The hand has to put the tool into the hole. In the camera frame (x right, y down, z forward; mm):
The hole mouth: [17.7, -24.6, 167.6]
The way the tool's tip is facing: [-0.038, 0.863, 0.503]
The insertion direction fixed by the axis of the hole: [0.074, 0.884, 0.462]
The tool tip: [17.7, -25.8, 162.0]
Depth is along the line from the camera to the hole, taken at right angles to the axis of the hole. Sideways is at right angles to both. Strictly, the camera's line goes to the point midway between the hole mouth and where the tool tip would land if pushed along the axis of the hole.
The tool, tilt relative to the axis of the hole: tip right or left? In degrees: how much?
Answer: 7° left
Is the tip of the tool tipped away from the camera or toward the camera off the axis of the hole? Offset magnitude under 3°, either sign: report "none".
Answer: none
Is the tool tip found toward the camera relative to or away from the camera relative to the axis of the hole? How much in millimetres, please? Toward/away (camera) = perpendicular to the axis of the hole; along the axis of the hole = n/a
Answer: 4 mm toward
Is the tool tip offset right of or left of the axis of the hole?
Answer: right
